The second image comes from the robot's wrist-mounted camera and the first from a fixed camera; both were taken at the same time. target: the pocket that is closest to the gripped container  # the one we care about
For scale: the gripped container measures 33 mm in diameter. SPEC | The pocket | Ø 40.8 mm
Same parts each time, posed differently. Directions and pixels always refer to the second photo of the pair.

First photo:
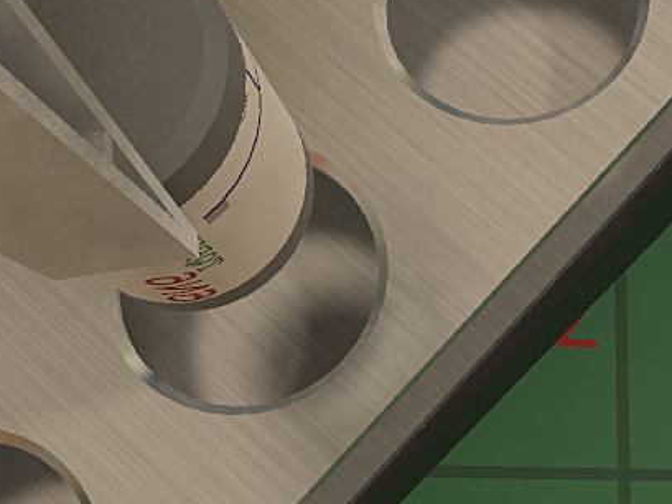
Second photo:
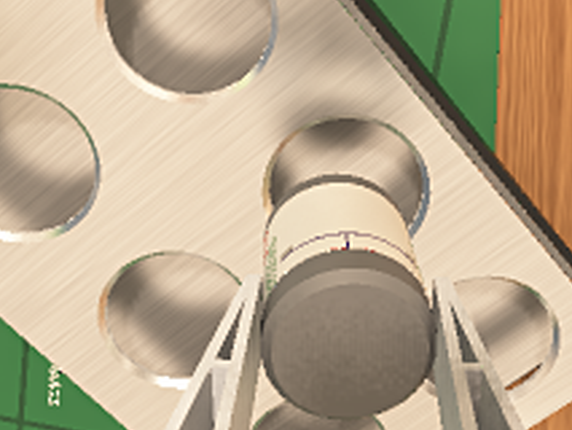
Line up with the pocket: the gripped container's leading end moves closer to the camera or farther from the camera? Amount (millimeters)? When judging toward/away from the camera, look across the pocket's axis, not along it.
farther, 0.3 mm
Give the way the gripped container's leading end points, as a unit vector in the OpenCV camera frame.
[-0.07, -0.36, 0.93]
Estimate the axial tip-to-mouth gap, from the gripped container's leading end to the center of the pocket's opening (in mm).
24.4 mm

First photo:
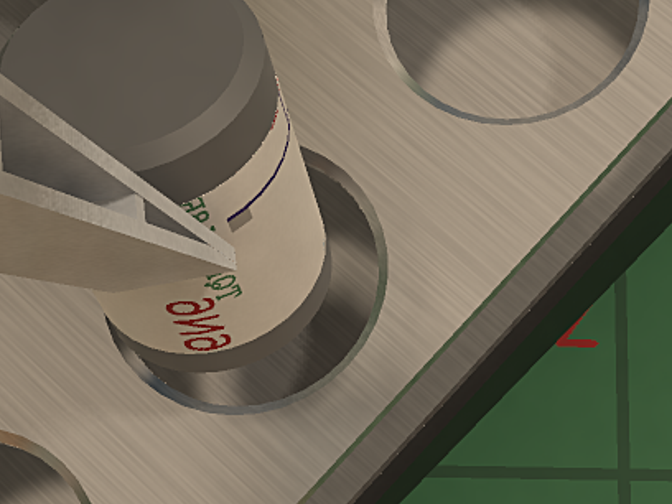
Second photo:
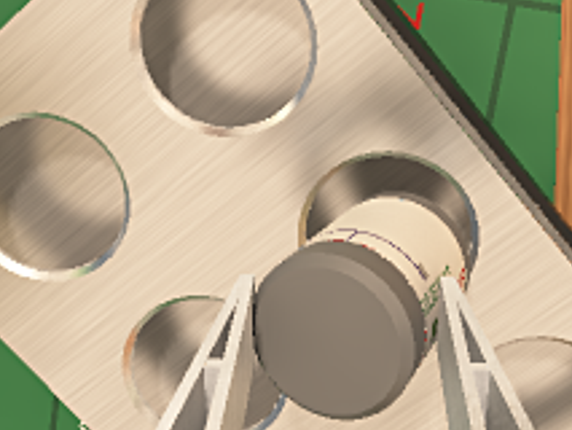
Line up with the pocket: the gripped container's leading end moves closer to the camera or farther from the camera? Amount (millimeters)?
closer, 1.4 mm
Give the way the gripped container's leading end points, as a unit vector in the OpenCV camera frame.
[0.37, -0.21, 0.91]
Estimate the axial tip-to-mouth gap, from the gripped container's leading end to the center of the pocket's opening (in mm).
7.9 mm

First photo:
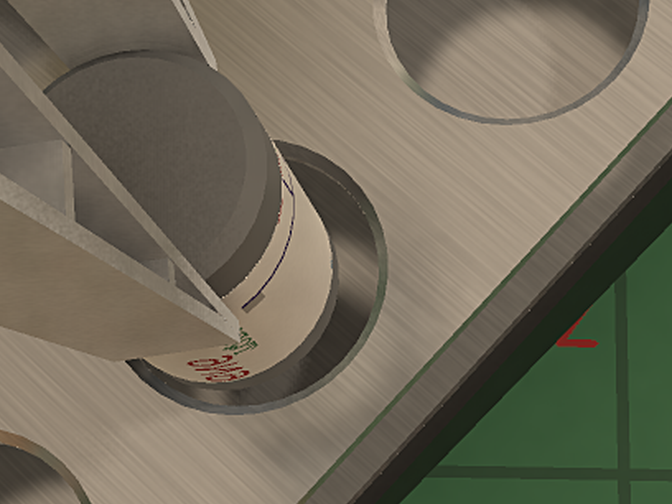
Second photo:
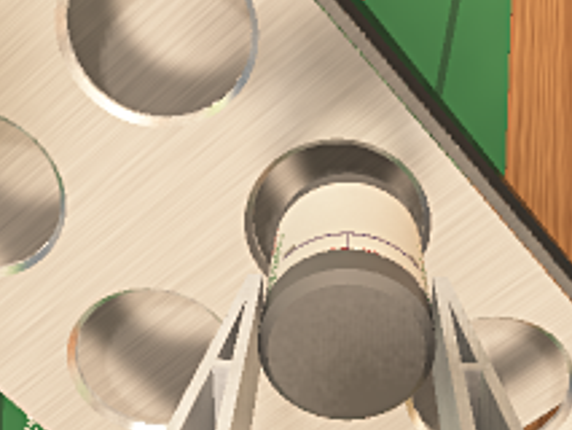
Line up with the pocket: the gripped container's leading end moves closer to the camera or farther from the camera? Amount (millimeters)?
closer, 1.4 mm
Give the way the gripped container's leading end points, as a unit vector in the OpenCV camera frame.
[0.01, -0.36, 0.93]
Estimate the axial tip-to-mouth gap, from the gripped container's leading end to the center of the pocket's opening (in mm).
1.6 mm
